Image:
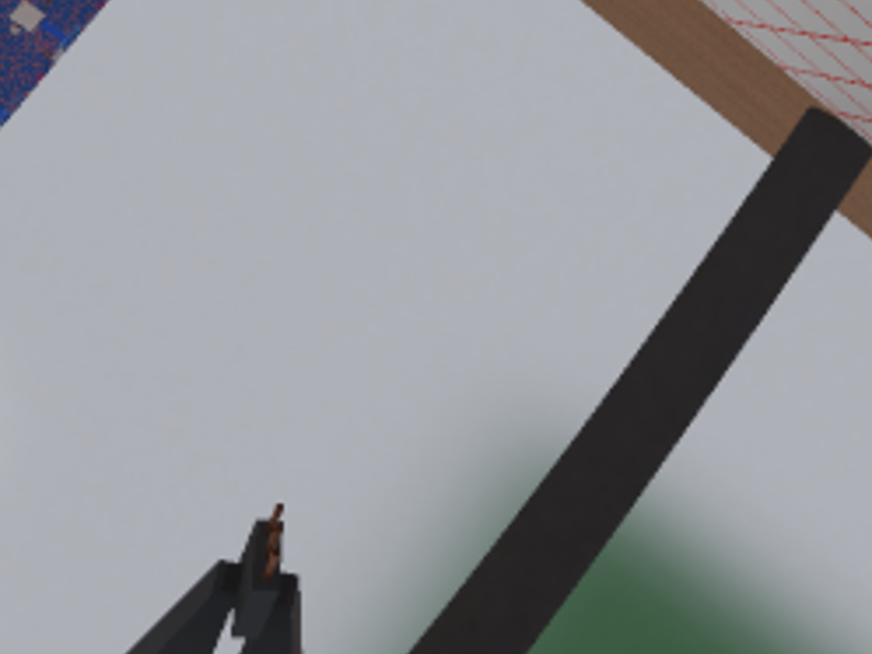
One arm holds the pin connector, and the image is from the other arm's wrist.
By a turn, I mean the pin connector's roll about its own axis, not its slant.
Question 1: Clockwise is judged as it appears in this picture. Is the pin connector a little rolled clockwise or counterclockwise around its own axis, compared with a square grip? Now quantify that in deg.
9.4° counterclockwise
